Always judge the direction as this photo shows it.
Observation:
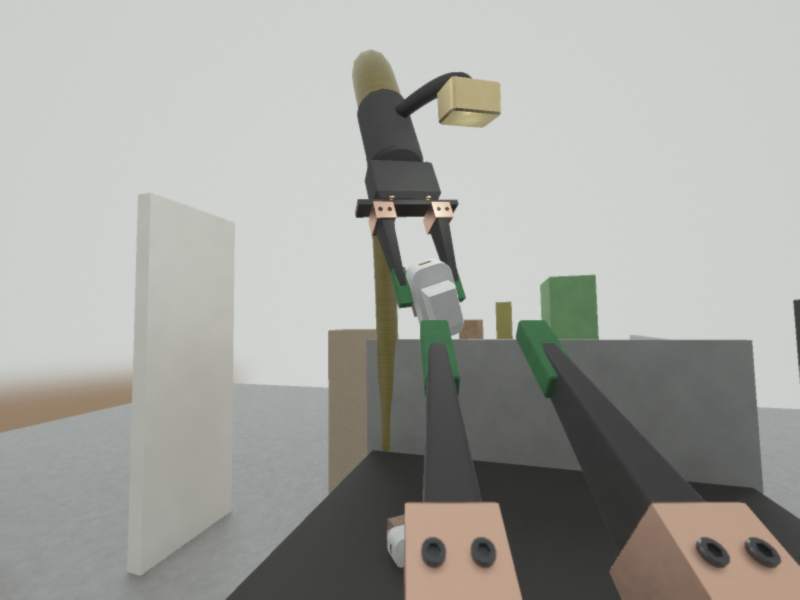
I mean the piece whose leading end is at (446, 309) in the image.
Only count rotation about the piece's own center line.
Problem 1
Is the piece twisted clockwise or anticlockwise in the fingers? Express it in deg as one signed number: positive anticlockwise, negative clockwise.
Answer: +16
